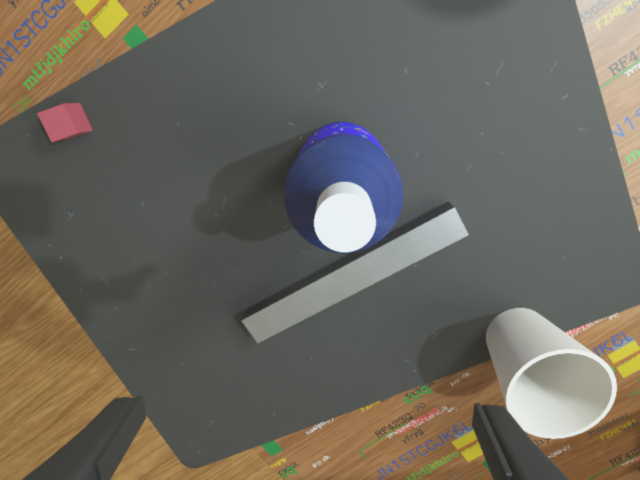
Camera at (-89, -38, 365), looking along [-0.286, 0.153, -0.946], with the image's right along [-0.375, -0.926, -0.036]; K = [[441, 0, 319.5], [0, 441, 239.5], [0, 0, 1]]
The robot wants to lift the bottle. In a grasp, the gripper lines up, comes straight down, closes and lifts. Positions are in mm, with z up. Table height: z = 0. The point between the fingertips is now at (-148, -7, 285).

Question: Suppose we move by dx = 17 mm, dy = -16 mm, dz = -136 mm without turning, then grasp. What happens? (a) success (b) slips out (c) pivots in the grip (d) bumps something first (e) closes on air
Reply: b

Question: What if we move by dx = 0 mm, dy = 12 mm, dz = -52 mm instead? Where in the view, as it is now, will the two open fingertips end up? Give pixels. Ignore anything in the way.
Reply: (177, 312) and (391, 315)
